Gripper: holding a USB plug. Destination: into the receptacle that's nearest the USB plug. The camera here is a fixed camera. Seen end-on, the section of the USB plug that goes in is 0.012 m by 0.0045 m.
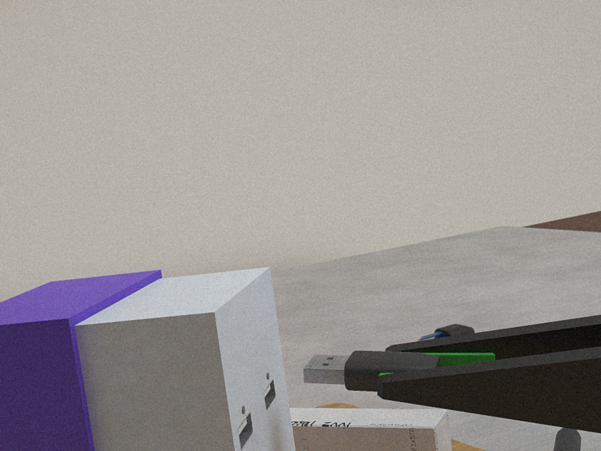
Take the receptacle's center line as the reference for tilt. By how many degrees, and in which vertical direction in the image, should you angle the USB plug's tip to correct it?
7° down
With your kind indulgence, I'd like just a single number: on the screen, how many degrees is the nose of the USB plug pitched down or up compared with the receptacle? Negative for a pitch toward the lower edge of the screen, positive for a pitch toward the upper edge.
+7°
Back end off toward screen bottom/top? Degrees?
Toward screen bottom, 7°
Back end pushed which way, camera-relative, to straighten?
Away from the camera.
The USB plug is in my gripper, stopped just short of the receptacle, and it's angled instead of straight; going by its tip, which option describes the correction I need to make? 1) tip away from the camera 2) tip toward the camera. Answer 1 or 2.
2
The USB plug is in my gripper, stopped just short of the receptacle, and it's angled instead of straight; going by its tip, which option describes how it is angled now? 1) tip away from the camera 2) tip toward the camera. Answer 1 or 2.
1
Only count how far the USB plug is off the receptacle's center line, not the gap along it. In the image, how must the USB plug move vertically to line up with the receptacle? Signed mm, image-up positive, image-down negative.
-6.5 mm
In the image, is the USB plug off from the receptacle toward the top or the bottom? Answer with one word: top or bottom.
top
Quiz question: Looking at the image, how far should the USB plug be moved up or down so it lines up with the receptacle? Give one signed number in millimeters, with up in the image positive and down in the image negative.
-6.5 mm
